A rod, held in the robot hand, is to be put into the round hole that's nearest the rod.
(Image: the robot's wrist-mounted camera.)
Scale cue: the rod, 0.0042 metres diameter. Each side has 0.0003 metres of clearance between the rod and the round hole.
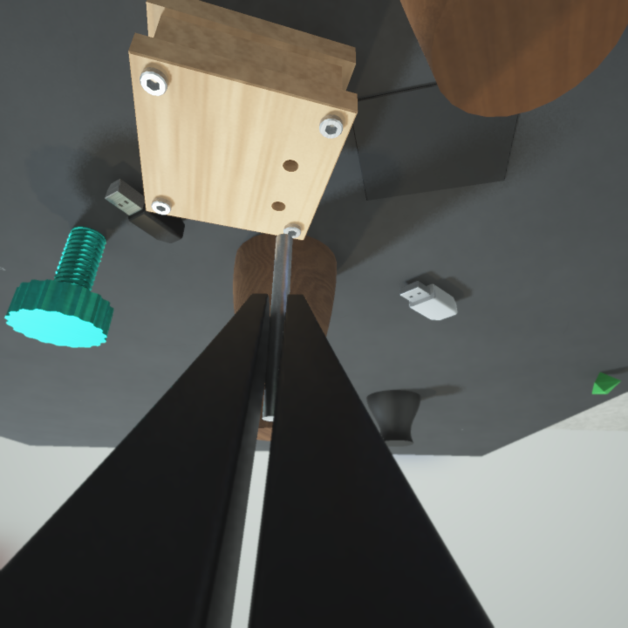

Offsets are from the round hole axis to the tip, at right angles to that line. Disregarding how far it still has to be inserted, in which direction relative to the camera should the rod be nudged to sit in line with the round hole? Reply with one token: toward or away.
away
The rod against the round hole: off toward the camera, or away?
toward the camera
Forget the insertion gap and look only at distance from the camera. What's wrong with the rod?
Too close to the camera.
